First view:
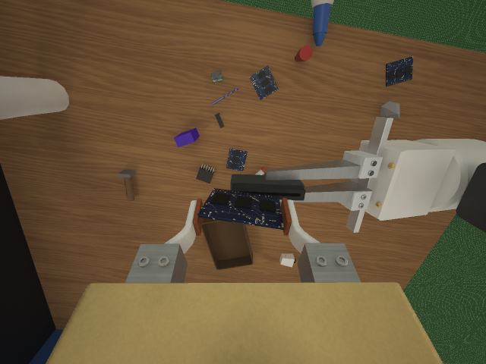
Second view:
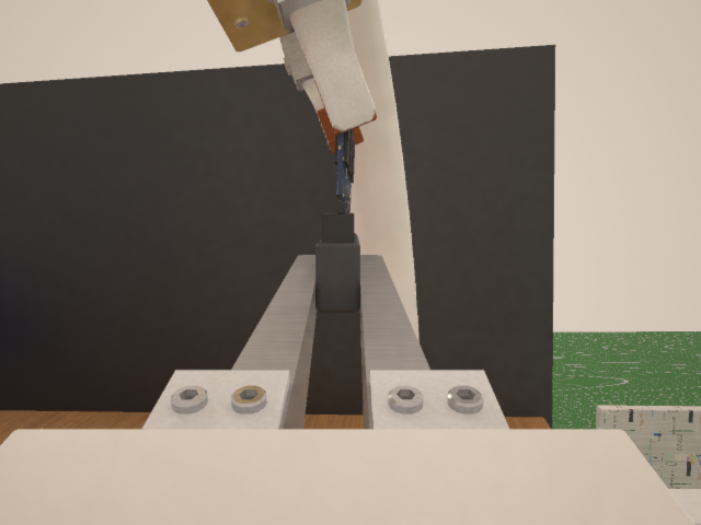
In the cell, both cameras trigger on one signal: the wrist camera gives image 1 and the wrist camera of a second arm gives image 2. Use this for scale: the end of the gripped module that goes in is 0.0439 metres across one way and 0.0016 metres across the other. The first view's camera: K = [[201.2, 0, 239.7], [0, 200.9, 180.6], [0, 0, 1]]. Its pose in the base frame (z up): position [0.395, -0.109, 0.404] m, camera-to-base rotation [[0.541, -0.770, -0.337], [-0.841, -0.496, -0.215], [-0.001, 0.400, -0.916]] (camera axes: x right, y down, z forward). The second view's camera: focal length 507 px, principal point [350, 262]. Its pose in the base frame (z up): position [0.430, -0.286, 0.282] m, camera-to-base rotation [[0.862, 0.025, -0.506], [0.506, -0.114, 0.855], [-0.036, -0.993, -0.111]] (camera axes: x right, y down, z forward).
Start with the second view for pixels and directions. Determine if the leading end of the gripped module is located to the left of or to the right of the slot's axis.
right

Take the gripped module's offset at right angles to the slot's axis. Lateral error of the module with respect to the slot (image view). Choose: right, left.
Right

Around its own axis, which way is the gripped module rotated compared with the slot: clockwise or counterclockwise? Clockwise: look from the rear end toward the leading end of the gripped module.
clockwise

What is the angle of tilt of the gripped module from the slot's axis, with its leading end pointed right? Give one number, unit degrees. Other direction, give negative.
-2.1

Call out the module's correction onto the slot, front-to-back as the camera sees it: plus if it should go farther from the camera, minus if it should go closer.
-15.5 mm

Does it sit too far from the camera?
Yes.

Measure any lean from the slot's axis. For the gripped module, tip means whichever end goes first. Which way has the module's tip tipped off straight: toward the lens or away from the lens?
Toward the lens, by 6.3°.

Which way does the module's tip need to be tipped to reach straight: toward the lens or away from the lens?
Away from the lens, by 6.3°.

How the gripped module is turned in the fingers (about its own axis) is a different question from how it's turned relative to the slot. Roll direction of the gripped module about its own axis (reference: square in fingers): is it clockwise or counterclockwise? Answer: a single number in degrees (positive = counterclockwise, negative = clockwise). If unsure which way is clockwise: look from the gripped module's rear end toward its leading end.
-6.3

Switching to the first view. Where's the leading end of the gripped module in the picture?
[246, 193]

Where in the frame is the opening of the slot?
[268, 194]

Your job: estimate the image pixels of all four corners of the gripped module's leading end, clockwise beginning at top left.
[214, 188], [278, 196], [278, 198], [214, 190]

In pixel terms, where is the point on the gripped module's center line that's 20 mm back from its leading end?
[243, 206]

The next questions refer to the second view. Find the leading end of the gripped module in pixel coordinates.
[344, 204]

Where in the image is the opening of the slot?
[339, 213]

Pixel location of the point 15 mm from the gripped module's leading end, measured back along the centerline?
[345, 158]

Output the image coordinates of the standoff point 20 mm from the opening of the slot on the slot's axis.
[339, 143]

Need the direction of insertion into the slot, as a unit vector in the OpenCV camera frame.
[0.00, 0.99, 0.11]

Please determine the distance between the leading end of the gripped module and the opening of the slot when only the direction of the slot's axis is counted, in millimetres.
2.6

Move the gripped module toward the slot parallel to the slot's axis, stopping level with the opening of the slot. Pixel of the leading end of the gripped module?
[344, 212]

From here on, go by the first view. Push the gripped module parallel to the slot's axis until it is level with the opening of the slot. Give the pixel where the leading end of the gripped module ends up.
[246, 191]
